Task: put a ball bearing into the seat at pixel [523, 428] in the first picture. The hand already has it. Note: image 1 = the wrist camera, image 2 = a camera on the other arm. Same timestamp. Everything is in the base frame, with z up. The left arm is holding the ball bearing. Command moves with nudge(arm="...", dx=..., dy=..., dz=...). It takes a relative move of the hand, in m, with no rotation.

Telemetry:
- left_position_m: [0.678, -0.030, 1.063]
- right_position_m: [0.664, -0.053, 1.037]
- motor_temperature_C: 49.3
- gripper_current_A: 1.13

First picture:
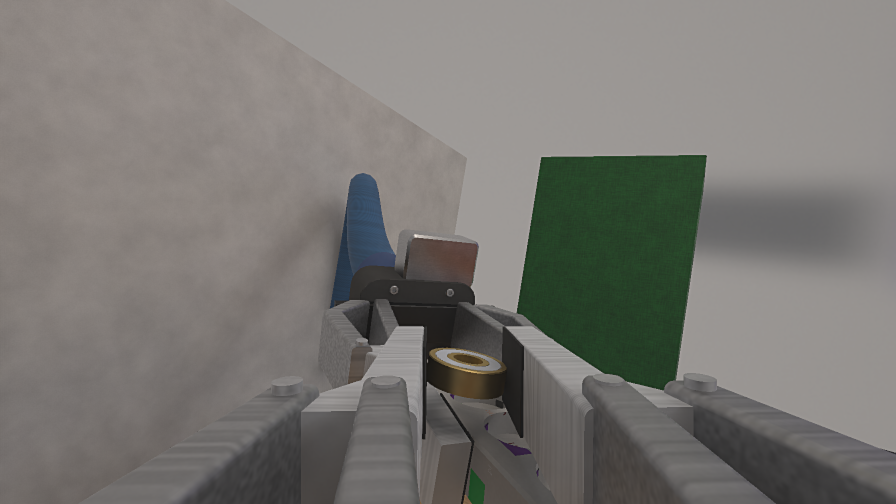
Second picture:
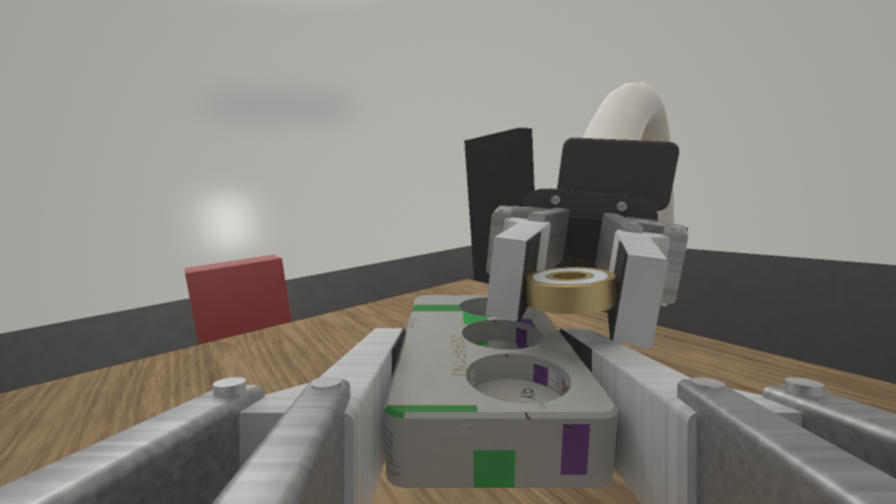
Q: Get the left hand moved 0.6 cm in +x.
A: nudge(arm="left", dx=0.006, dy=0.000, dz=0.000)
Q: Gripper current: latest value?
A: 1.13 A
